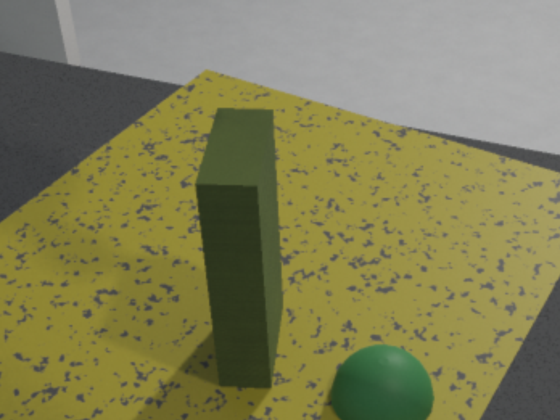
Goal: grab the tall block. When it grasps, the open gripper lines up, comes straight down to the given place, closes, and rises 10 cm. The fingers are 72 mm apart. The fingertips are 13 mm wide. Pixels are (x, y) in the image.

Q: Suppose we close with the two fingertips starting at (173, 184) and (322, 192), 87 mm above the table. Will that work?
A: Yes.
